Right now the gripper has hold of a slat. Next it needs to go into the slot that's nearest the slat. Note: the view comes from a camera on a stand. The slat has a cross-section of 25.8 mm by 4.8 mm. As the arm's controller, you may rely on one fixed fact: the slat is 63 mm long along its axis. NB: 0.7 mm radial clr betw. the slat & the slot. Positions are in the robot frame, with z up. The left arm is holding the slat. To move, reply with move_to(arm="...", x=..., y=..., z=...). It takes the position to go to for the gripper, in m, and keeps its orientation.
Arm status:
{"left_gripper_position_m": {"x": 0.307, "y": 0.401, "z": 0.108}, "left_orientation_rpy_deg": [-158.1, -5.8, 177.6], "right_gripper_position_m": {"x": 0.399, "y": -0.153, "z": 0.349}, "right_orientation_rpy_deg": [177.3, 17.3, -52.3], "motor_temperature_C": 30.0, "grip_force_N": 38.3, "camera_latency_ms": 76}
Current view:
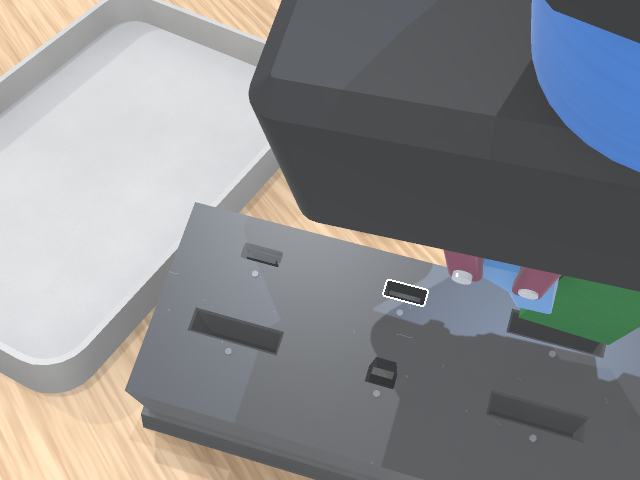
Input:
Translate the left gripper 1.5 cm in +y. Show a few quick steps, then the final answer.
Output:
Now at {"x": 0.307, "y": 0.401, "z": 0.108}
Move by {"x": 0.000, "y": 0.015, "z": 0.000}
x: 0.307 + 0.000 = 0.307
y: 0.401 + 0.015 = 0.416
z: 0.108 + 0.000 = 0.108
=> move_to(arm="left", x=0.307, y=0.416, z=0.108)
